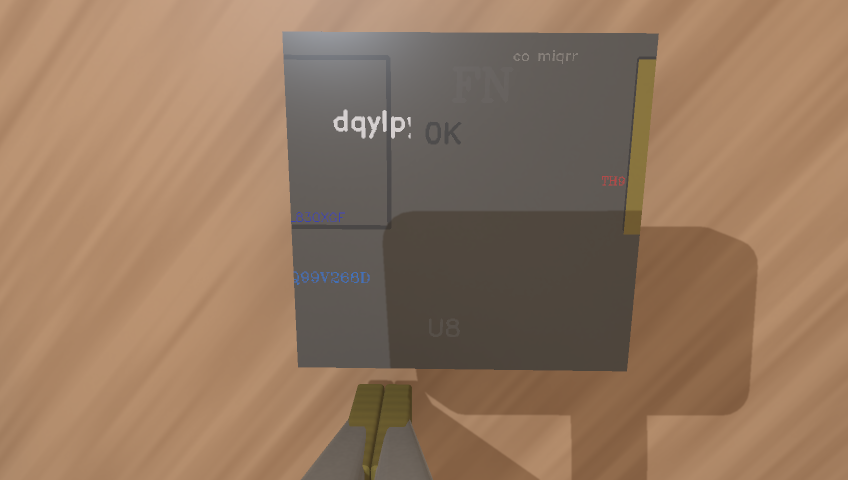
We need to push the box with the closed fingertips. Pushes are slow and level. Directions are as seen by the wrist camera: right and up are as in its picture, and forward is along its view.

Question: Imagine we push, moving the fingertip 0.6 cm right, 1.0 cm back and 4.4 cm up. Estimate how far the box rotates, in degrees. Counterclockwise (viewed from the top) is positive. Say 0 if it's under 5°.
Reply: -10
